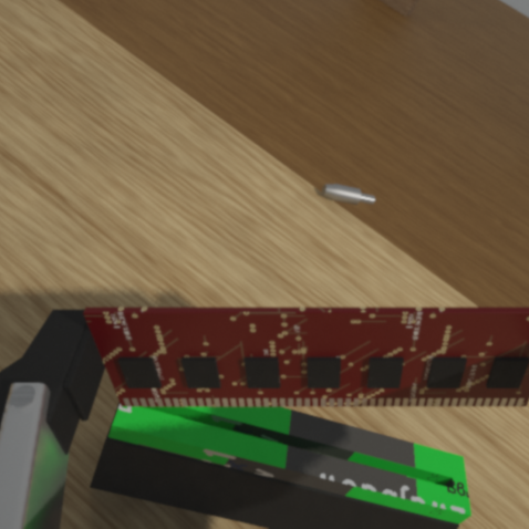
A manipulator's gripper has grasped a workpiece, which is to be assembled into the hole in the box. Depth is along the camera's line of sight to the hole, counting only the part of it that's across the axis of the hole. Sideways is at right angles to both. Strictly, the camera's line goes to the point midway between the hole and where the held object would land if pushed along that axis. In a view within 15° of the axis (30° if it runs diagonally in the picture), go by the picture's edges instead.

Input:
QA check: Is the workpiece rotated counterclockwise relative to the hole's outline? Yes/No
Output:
Yes
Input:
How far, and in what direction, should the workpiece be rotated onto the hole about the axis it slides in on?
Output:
4 degrees clockwise
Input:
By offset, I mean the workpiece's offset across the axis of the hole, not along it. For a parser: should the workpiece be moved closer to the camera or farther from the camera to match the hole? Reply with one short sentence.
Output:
It should be moved farther from the camera.
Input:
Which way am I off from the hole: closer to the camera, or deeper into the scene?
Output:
Closer to the camera.
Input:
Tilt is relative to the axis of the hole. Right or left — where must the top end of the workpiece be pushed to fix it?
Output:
It must be pushed to the right.
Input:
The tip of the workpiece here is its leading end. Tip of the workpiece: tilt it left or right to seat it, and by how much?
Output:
Left by 18°
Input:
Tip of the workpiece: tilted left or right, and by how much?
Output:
Right by 18°
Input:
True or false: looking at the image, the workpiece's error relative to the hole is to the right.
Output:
False
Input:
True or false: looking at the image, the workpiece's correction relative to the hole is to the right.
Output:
True
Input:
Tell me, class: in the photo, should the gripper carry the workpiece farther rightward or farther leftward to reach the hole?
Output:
It should carry it farther rightward.
